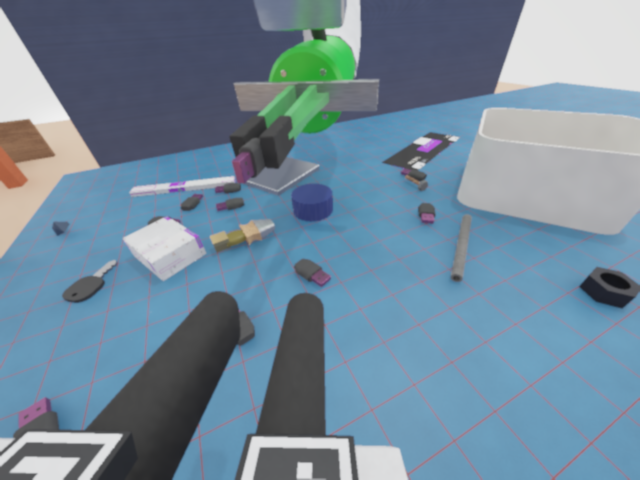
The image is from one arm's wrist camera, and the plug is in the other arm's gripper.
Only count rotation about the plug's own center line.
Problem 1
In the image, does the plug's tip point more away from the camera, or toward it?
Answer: Toward
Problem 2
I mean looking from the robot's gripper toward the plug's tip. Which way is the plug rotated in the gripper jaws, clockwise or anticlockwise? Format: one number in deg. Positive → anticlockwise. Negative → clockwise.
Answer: 0
